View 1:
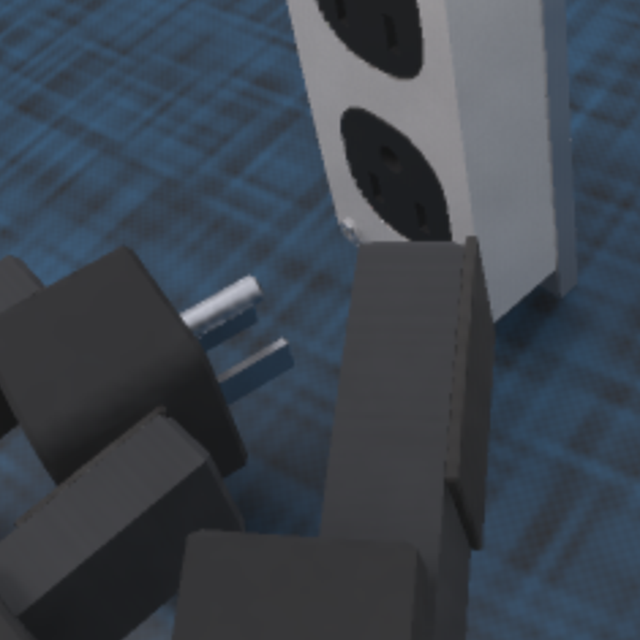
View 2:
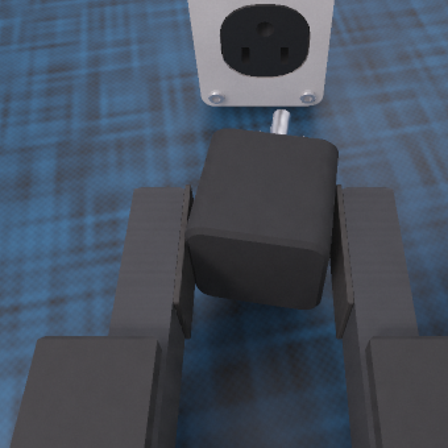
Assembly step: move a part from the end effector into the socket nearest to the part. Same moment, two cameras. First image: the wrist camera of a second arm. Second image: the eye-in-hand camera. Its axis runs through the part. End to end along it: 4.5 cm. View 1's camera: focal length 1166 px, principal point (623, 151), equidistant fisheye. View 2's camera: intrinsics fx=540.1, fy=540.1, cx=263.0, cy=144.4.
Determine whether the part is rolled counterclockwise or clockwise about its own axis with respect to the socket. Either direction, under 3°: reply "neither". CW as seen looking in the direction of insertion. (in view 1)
neither
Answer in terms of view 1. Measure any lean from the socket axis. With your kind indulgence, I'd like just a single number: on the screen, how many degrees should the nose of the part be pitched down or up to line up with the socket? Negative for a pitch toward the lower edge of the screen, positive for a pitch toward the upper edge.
+7°
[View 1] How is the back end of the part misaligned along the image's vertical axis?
Tilted up
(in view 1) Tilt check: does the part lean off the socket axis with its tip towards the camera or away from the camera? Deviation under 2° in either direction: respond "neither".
Towards
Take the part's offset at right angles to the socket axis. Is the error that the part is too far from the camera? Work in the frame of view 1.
No
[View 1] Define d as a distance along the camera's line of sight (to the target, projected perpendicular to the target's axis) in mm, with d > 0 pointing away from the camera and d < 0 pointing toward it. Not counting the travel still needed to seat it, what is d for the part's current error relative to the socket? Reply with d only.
-2.6
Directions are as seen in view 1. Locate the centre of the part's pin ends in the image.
(265, 309)
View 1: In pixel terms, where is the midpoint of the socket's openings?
(394, 182)
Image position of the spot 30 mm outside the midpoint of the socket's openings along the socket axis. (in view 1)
(269, 277)
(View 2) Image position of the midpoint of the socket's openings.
(265, 43)
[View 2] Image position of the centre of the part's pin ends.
(281, 128)
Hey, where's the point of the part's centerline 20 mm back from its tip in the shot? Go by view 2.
(271, 186)
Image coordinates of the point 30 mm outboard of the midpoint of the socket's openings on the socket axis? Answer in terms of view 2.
(265, 114)
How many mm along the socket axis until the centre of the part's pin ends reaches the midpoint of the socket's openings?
34.8 mm
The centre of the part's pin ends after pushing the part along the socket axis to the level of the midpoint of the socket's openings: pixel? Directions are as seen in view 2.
(279, 45)
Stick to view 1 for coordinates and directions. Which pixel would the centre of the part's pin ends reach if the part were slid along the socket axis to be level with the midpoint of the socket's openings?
(412, 196)
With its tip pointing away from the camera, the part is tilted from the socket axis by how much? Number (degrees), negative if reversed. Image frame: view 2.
+1
